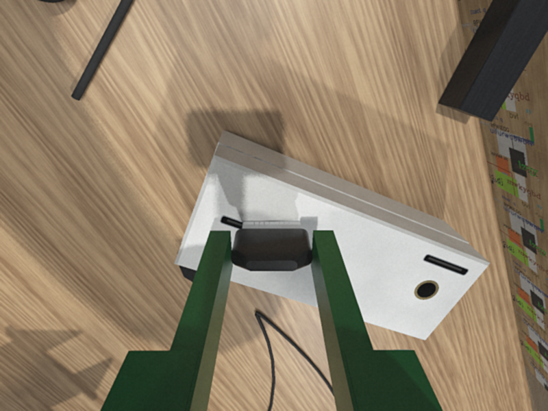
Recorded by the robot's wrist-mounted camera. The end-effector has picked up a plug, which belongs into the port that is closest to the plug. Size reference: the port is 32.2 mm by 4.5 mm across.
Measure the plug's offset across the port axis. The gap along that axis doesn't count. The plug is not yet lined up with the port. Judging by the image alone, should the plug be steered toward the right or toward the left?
Toward the left
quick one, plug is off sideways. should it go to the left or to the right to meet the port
to the left
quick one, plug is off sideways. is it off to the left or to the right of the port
to the right
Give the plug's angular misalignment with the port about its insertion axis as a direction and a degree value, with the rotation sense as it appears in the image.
anticlockwise 23.4 deg
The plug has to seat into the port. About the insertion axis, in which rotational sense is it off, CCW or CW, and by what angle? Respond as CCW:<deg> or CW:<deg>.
CCW:23.4
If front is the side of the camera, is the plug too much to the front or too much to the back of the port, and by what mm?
Too much to the front, 3.0 mm.
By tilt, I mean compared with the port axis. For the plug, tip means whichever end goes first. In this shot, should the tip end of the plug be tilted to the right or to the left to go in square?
It should be tilted to the left.
